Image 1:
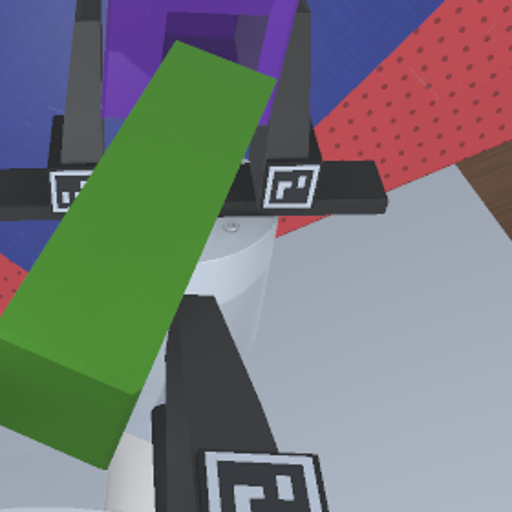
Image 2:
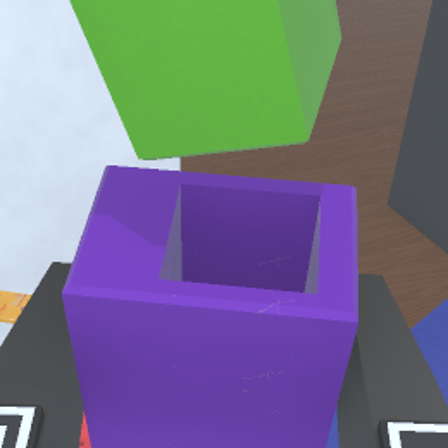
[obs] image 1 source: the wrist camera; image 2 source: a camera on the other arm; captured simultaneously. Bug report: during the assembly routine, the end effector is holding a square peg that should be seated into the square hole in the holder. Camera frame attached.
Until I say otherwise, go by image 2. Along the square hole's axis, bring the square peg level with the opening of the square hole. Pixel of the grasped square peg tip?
[235, 230]
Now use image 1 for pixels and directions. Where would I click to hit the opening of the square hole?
[209, 64]
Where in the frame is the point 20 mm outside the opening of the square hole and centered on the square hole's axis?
[214, 102]
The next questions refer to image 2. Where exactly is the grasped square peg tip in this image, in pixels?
[243, 104]
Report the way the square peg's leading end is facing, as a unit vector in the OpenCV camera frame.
[0.30, 0.60, 0.74]
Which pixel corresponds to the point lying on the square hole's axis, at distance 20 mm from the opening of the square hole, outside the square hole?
[252, 130]
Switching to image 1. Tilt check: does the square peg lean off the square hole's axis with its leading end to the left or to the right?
Right
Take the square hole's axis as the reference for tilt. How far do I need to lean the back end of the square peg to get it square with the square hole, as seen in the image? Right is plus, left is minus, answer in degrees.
18°
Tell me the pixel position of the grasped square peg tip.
[209, 105]
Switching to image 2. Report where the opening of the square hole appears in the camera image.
[244, 235]
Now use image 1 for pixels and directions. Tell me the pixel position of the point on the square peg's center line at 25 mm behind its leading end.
[182, 159]
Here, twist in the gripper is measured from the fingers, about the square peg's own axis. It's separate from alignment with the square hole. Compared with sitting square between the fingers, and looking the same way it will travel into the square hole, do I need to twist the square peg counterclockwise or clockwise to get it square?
counterclockwise
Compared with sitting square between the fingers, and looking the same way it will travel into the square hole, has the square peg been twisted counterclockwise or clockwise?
clockwise
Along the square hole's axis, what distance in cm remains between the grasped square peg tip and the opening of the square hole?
2.35 cm
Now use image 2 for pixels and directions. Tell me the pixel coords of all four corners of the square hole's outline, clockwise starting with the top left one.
[180, 183], [321, 195], [317, 294], [158, 279]
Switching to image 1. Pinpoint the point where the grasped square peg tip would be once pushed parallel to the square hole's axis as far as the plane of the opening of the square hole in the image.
[204, 59]
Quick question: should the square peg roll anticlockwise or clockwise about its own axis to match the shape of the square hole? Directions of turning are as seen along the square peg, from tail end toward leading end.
Anticlockwise
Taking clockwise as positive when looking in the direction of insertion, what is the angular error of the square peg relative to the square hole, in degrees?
10°
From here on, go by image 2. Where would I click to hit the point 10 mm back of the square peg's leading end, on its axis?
[224, 39]
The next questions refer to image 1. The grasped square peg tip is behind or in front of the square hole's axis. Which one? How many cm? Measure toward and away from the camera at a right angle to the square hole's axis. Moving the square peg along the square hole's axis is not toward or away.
0.15 cm in front
